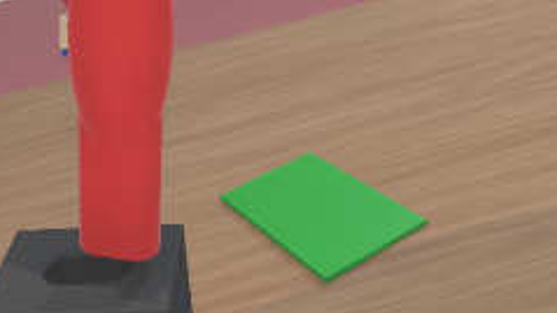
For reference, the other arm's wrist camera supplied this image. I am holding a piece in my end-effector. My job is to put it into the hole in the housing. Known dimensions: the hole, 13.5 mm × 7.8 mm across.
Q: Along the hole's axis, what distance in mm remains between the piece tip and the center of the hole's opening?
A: 2.2 mm
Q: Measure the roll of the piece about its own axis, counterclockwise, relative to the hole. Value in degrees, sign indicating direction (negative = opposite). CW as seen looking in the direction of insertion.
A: -12
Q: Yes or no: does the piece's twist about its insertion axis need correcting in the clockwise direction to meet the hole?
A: No
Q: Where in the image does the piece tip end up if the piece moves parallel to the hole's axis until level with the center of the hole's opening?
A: [121, 259]
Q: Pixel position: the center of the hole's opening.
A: [86, 265]
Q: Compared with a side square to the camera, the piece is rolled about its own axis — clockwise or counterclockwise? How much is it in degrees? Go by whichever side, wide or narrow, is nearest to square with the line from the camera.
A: Clockwise, 22 deg
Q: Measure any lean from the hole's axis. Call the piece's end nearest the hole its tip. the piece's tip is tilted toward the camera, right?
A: yes
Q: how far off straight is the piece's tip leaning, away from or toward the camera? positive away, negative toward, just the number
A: -5°
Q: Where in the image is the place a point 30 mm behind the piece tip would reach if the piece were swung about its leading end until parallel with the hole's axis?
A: [92, 73]
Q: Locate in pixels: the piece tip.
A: [119, 247]
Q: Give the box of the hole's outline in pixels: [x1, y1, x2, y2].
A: [43, 250, 129, 281]
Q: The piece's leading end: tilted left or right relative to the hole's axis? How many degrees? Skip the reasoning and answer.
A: Left, 8 deg
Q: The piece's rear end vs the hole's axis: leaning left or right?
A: Right
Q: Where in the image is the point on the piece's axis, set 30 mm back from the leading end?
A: [120, 65]
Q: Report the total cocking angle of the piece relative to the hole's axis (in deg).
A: 9 deg
